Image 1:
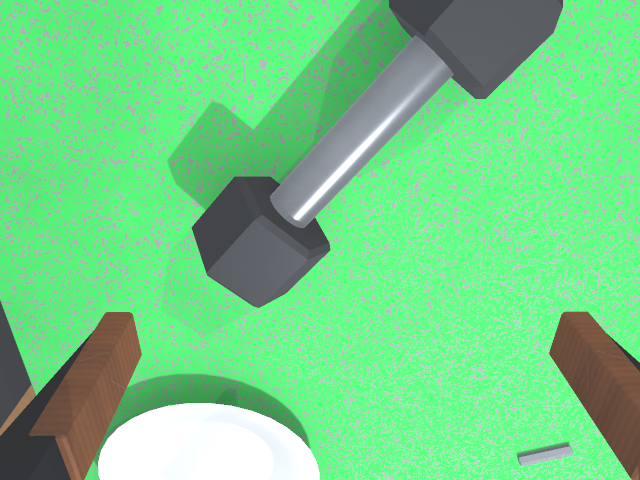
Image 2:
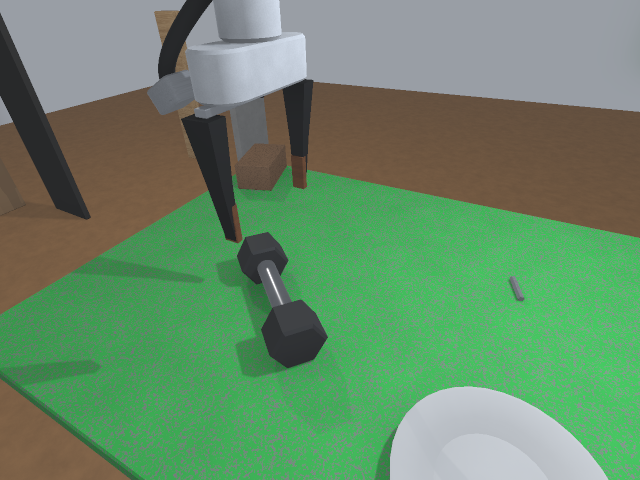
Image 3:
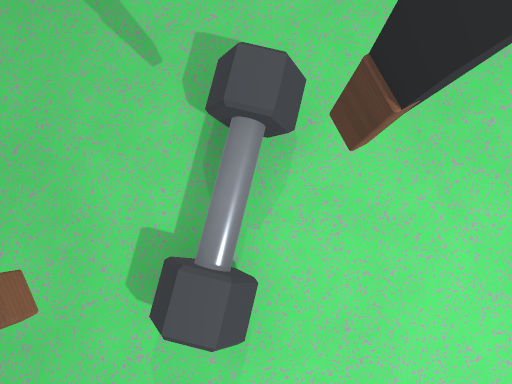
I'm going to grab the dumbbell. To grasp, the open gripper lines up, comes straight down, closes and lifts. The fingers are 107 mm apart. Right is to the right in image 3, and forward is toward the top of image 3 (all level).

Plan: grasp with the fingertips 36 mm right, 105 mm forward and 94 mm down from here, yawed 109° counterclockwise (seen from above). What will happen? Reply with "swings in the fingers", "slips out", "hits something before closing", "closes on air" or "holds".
closes on air
